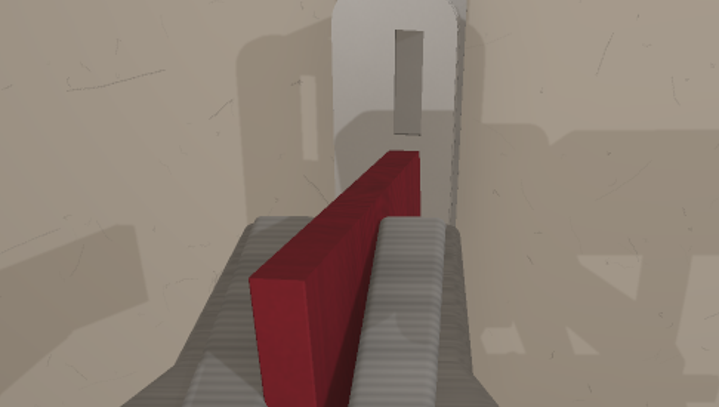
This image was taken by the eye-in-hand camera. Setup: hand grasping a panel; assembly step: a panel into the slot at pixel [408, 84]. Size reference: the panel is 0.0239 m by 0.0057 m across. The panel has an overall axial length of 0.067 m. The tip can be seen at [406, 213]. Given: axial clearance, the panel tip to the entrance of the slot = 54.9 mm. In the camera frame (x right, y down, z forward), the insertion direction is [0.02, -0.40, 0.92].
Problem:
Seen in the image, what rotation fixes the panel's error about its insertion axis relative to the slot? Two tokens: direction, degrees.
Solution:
clockwise 3
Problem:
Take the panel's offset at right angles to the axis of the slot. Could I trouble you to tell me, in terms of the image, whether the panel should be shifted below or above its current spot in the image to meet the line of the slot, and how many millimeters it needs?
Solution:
Above, 18 mm
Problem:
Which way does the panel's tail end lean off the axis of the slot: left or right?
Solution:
left
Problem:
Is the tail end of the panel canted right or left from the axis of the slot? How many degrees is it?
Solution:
left, 5°
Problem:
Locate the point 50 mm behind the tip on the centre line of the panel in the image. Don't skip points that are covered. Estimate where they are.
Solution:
[333, 321]
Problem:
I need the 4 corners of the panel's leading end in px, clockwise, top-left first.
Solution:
[389, 150], [419, 150], [422, 273], [394, 272]
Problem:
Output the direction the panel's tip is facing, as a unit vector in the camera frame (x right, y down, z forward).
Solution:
[0.11, -0.40, 0.91]
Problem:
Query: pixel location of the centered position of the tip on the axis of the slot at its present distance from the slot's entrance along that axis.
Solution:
[381, 115]
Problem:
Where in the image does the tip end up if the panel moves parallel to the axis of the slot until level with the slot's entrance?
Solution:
[425, 157]
